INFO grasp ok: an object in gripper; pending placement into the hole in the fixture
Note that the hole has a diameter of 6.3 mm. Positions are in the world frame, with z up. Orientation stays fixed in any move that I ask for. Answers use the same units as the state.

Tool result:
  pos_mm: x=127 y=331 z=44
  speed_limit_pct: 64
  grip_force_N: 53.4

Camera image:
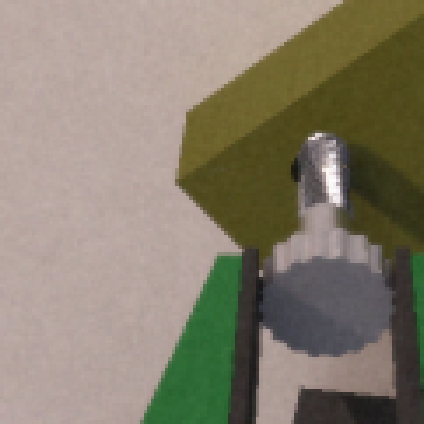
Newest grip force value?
53.4 N
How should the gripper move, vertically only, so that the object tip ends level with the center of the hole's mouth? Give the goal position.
x=127 y=331 z=42
